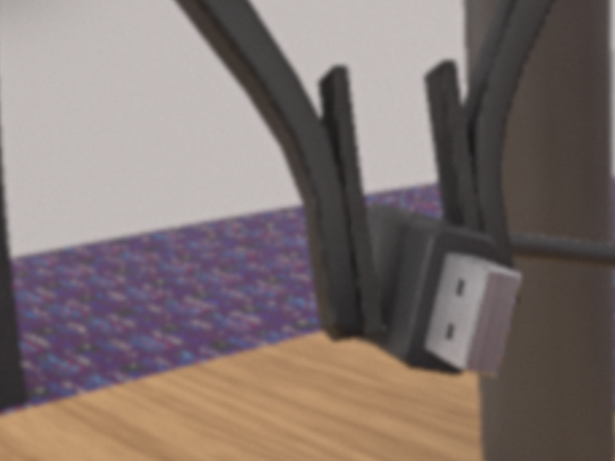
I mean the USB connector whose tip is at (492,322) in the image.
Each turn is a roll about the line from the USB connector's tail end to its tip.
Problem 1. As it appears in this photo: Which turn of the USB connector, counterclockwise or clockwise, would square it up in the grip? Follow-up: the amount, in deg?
counterclockwise, 17°
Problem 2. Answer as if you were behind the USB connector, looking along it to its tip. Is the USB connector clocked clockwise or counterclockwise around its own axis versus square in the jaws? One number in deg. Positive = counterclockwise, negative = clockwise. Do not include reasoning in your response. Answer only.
+17
